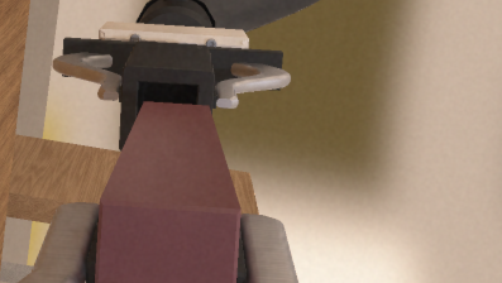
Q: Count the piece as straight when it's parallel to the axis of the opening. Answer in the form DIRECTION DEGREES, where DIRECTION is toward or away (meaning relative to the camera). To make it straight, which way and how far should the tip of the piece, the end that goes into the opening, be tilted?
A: toward 8
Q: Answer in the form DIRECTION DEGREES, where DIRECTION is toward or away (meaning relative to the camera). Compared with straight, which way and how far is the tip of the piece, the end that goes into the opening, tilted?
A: away 8
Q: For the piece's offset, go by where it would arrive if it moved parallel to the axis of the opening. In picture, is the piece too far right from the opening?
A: Yes
